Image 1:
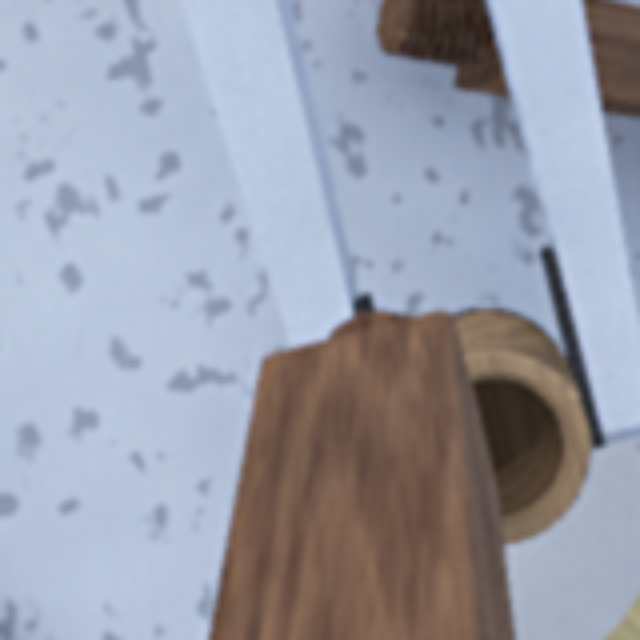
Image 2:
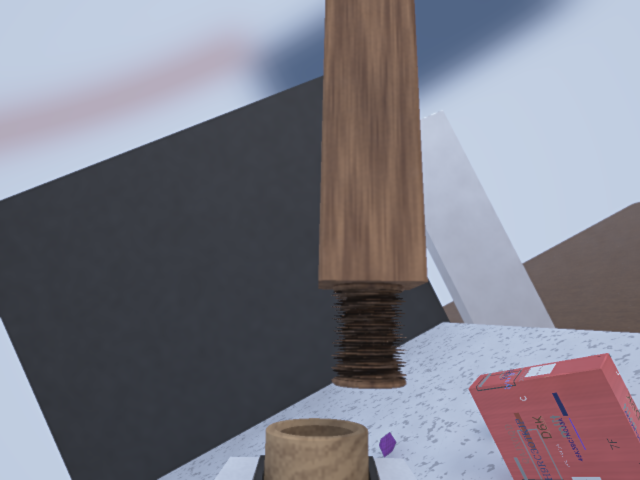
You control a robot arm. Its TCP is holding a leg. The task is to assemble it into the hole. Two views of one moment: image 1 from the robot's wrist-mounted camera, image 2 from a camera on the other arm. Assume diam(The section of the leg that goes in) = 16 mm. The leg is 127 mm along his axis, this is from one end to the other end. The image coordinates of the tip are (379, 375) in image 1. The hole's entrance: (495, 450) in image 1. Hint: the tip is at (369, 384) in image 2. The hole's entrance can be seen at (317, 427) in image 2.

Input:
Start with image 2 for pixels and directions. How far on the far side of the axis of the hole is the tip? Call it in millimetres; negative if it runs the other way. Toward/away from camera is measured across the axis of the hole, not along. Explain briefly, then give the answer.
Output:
Image 2: tip at (369, 384), hole at (317, 427)
Image 1: tip at (379, 375), hole at (495, 450)
Let g be the gap along the axis, d the offset away from image 2's camera, and s the offset to the right in image 2
s ≈ 11.4 mm
In image 2 it looks 8.3 mm out along the axis: 0.98 g + 0.19 d - 0.01 s = 8.3
In image 1 it looks -10.6 mm out along the axis: 0.31 g + 0.95 d + 0.03 s = -10.6
Solving: g = 11.5 mm, d = -15.3 mm
=> -15.3
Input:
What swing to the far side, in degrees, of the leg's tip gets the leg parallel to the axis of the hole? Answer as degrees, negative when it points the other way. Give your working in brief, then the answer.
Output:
If it were straight, the leg would be seen about 84° from end-on
It's seen about 84° from end-on
Its back end leans 84 - 84 = 0°
=> 0
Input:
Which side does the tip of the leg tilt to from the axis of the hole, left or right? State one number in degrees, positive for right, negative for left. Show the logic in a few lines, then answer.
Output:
Tip at (369, 384)
50 mm back along its center line: (367, 155)
If it were straight, that would be at (367, 155)
The difference has a component of 0.0 px right
At about 4.42 px/mm, that's 0.0 / 4.42 = 0.0 mm
Its back end leans asin(0.0 / 50) = 0° that way
=> 0
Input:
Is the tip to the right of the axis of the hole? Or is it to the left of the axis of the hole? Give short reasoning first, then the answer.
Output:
Tip at (369, 384), hole at (317, 427)
Gap along the axis ≈ 11.5 mm
Pushed straight in, it lands at (369, 443)
Its miss has a component of 52.3 px right
Scale that way ≈ 4.58 px/mm
Offset = 52.3 / 4.58 = 11.4 mm
=> Right
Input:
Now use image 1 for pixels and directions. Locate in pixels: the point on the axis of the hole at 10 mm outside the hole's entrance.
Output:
(499, 477)
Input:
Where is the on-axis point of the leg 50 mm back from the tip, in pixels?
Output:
(376, 529)
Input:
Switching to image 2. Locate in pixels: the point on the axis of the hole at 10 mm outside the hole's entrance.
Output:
(317, 383)
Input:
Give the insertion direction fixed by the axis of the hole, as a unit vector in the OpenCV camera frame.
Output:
[-0.01, 0.98, -0.19]
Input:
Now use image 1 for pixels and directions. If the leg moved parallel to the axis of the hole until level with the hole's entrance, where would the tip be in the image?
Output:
(380, 349)
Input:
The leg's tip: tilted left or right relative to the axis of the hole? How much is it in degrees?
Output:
0 degrees
